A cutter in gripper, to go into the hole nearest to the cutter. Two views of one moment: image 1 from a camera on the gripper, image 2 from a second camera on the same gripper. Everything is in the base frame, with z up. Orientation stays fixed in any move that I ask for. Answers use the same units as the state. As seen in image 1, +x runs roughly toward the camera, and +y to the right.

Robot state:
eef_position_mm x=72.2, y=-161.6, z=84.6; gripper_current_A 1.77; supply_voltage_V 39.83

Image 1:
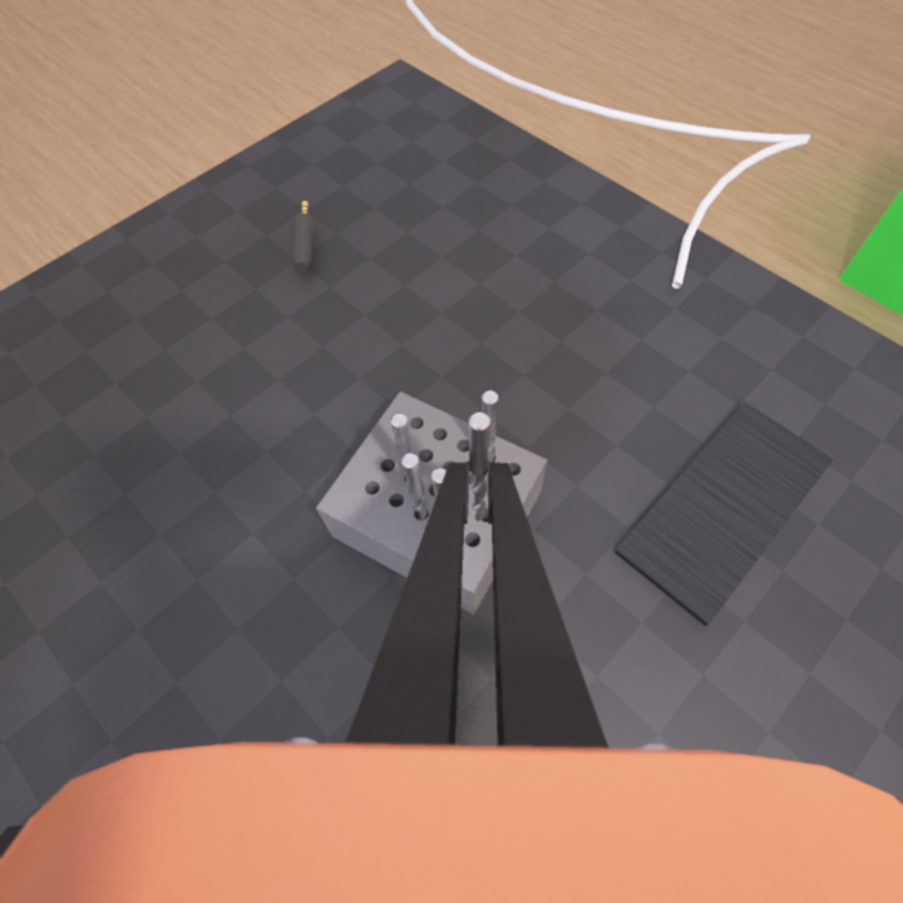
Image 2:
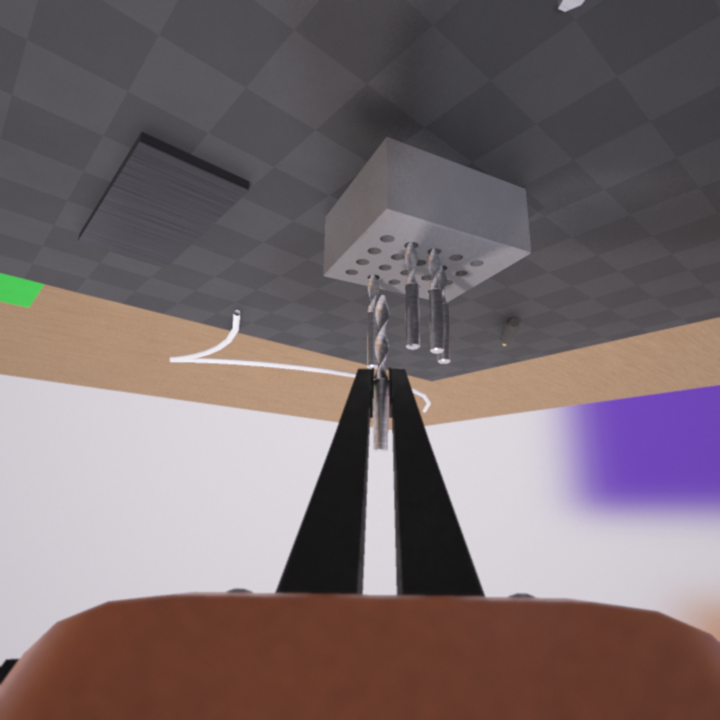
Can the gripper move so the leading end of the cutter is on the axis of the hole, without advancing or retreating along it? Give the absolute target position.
x=72.1, y=-163.4, z=84.6
